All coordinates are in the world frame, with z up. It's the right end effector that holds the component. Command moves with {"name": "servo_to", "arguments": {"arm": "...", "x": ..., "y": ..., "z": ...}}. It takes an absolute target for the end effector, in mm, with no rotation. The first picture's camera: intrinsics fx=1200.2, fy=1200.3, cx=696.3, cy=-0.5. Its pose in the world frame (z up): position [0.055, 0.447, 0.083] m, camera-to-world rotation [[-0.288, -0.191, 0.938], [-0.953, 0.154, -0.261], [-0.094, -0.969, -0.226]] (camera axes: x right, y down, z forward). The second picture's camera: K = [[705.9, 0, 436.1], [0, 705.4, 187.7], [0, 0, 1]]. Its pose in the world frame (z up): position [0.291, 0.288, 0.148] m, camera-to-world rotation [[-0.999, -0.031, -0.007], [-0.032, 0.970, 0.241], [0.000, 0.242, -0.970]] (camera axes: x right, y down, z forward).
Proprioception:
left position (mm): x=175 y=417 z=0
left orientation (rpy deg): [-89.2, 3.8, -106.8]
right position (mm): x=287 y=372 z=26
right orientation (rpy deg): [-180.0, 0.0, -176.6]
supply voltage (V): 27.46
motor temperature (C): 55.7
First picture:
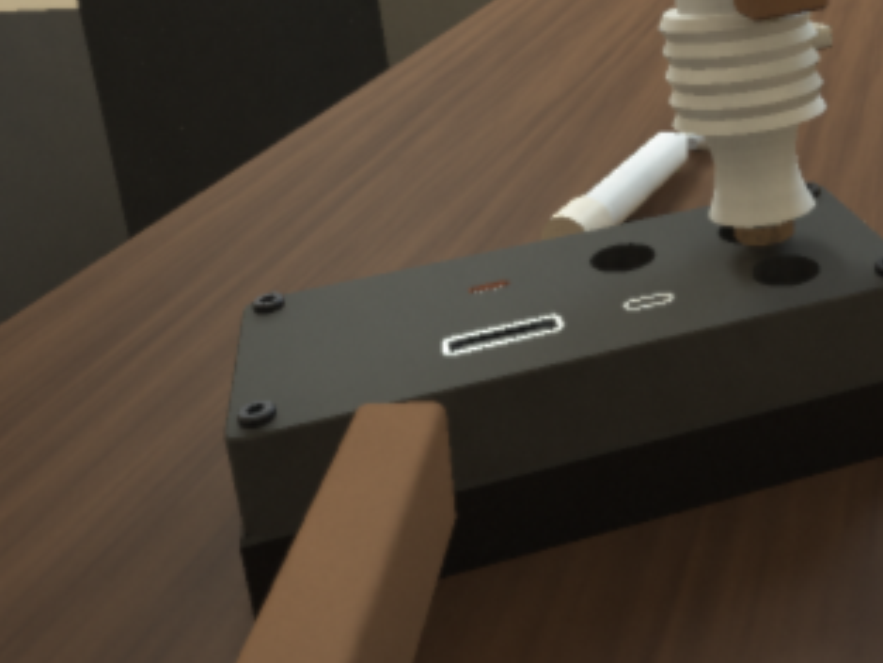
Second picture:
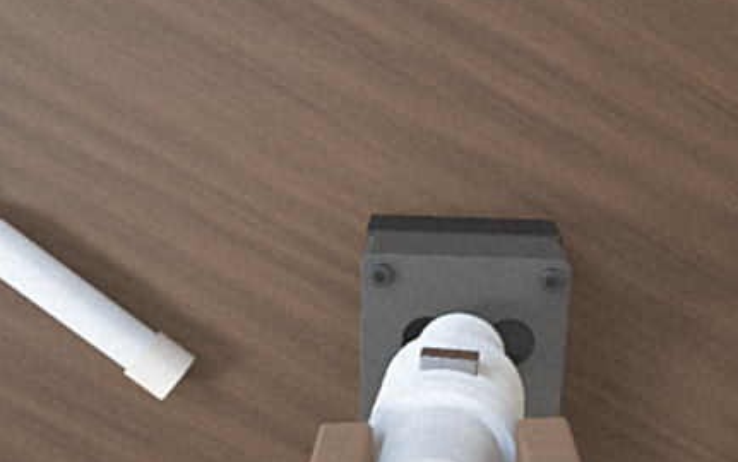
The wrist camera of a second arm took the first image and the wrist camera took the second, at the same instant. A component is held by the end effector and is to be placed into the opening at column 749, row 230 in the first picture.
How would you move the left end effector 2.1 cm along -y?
{"name": "servo_to", "arguments": {"arm": "left", "x": 175, "y": 396, "z": 0}}
